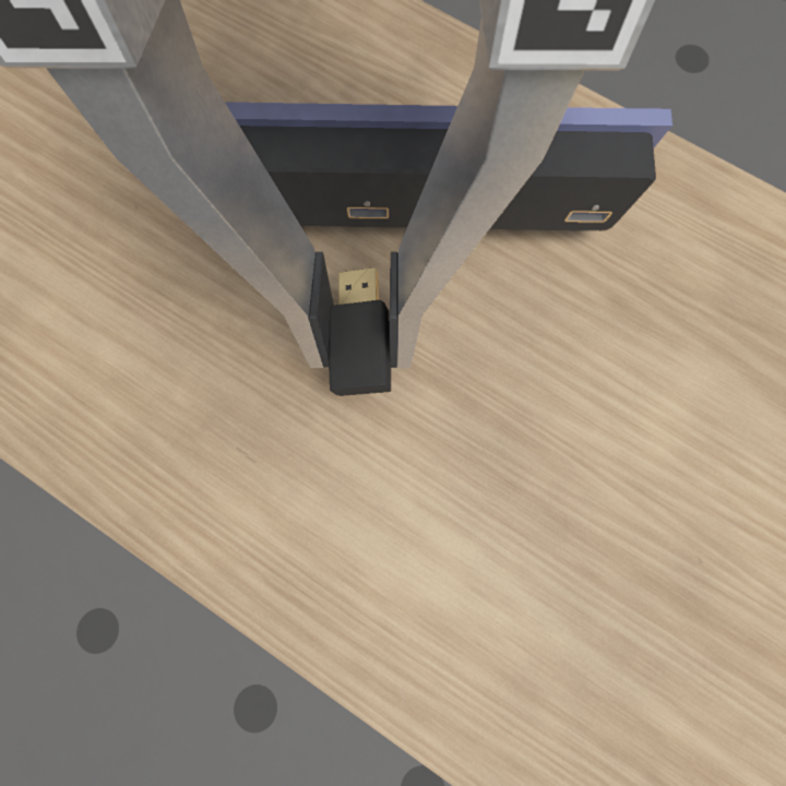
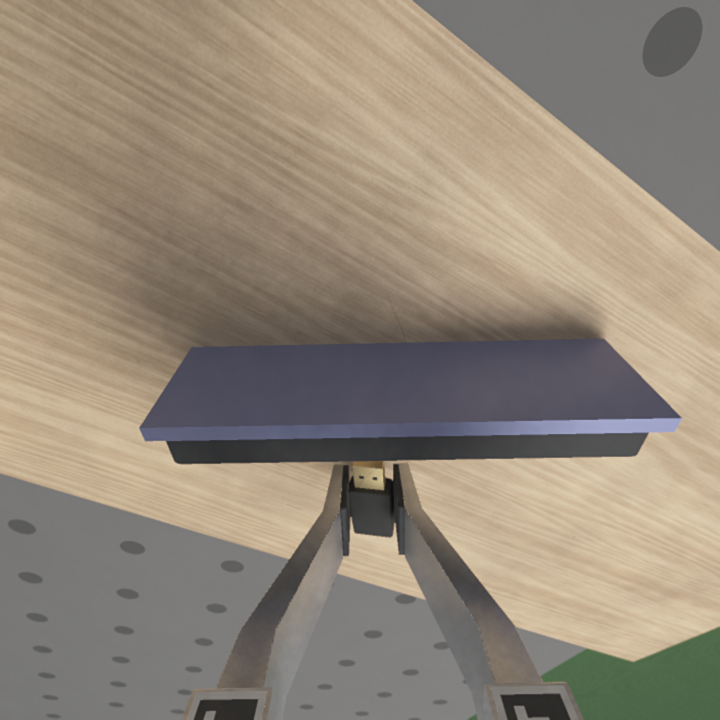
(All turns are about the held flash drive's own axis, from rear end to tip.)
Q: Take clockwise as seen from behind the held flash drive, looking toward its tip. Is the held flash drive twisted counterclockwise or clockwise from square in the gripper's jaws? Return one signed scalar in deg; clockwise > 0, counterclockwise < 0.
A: -11
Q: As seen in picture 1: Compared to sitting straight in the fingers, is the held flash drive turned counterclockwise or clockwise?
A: counterclockwise
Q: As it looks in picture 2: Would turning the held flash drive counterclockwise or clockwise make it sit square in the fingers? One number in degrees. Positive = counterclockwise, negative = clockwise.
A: 11
